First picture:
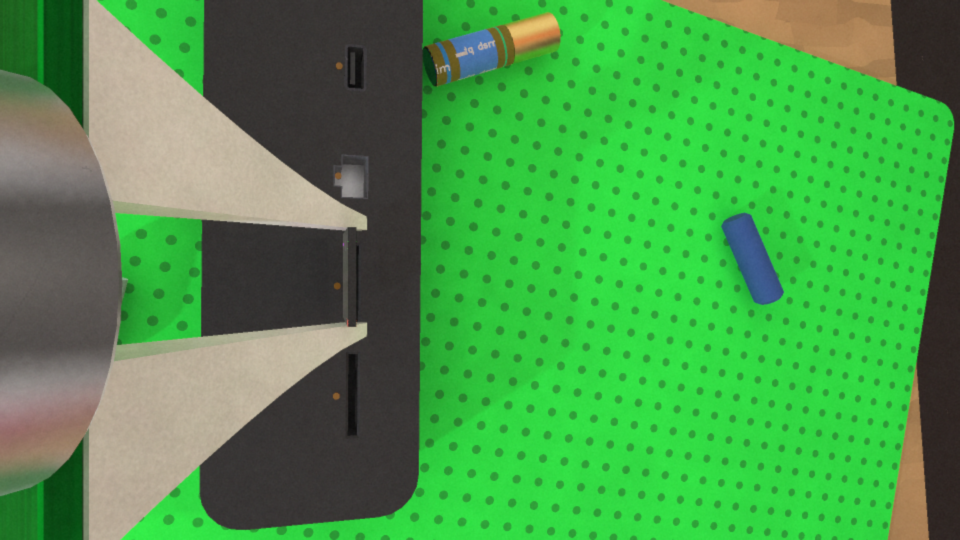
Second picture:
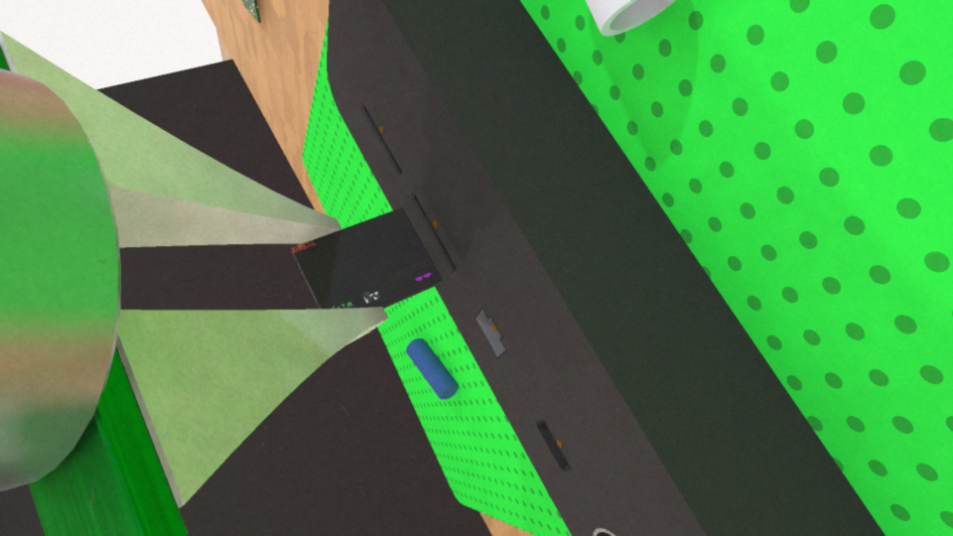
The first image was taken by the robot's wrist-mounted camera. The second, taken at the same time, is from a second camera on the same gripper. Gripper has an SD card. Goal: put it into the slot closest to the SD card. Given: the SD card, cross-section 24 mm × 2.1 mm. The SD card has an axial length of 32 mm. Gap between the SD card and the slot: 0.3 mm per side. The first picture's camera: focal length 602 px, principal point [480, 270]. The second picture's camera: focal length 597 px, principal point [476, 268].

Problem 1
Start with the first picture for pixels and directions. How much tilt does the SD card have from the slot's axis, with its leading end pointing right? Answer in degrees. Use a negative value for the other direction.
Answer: 0

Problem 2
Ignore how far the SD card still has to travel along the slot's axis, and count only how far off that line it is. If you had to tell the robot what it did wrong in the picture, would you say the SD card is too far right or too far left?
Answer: I'd say it's too far left.

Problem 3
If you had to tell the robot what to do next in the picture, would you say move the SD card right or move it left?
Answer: I'd say move it right.

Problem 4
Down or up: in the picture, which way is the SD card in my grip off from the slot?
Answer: up

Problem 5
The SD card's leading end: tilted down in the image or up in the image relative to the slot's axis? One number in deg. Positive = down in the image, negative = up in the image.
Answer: 0

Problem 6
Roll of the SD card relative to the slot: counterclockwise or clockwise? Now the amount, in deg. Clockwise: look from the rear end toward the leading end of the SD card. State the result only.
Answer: 0°

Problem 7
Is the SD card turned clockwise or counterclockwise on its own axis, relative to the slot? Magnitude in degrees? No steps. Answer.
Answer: 0°
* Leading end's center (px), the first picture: [346, 275]
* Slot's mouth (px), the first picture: [353, 285]
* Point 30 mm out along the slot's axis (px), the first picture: [360, 289]
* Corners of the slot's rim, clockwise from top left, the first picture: [349, 244], [358, 245], [358, 326], [348, 327]
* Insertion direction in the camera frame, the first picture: [-0.26, 0.00, 0.97]
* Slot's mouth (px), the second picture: [433, 232]
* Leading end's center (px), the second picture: [422, 244]
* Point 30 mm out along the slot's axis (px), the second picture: [333, 271]
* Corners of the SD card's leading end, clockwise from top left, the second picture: [402, 207], [443, 280], [441, 283], [401, 210]
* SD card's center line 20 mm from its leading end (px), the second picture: [354, 271]
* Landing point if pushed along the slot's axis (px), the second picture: [439, 237]
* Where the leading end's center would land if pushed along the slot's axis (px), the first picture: [345, 275]
